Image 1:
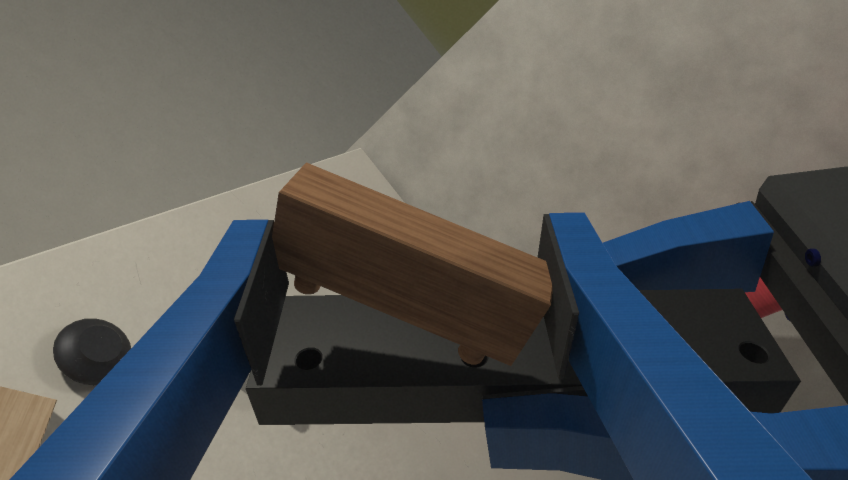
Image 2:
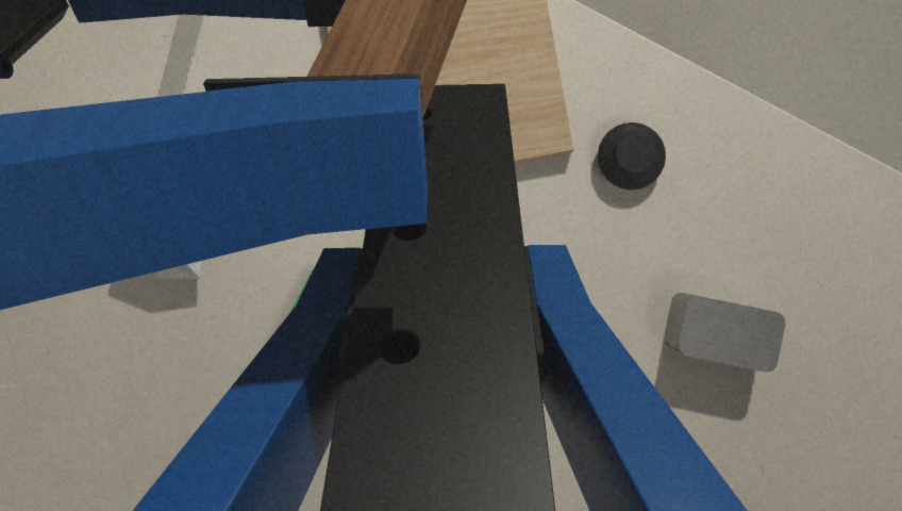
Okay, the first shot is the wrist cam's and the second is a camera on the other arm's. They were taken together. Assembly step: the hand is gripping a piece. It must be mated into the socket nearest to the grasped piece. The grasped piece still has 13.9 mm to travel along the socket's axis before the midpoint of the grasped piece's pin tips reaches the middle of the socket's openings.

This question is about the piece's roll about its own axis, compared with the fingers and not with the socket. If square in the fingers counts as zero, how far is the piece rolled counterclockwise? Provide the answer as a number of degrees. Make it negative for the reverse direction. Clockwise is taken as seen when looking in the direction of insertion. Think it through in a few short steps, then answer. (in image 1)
Across its leading end, its midline runs from (295, 281) to (481, 359)
Square in the fingers, that would run from (285, 301) to (482, 337)
So it's rolled about 16° clockwise
Final answer: -16
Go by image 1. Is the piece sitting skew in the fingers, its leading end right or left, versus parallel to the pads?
left
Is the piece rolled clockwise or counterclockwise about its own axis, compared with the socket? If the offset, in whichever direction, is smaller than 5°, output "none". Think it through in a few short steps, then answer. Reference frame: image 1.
Across its leading end, its midline runs from (295, 281) to (481, 359)
Matched to the socket, that would run from (286, 300) to (482, 338)
So it's rolled about 16° clockwise
Final answer: clockwise
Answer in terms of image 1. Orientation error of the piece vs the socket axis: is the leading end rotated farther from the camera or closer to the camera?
farther
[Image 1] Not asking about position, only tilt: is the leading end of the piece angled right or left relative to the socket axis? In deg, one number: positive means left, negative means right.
17
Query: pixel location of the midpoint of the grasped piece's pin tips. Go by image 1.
(387, 320)
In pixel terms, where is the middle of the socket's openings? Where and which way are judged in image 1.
(391, 357)
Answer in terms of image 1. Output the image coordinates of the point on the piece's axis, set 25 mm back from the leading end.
(416, 245)
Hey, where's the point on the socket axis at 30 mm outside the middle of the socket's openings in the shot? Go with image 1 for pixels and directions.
(383, 271)
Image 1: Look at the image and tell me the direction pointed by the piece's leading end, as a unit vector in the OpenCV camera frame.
[-0.28, 0.73, 0.62]
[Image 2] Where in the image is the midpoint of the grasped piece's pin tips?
(409, 110)
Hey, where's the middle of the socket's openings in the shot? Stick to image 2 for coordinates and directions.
(414, 164)
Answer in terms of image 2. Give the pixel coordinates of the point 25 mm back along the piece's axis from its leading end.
(392, 12)
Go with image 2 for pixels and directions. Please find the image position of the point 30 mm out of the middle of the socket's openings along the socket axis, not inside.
(403, 36)
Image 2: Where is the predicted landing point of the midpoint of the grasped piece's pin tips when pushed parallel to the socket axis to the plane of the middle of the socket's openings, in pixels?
(414, 164)
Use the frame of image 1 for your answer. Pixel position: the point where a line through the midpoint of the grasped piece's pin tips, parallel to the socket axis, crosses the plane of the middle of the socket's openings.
(391, 357)
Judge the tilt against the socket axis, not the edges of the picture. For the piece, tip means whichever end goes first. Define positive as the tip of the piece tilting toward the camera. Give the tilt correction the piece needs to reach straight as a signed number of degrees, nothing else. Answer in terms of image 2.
17
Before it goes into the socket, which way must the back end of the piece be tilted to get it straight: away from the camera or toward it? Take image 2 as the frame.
The back end must be tilted 17° away from the camera.
